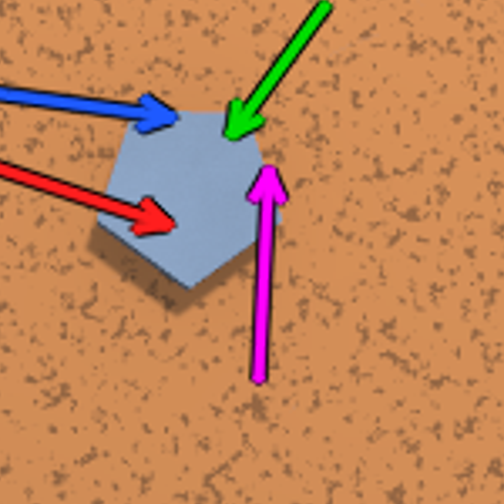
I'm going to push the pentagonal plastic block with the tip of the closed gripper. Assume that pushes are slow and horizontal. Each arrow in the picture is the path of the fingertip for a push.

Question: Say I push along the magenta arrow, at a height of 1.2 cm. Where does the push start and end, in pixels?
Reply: From (258, 378) to (268, 171)

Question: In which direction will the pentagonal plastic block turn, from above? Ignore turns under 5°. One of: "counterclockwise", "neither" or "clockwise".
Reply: counterclockwise
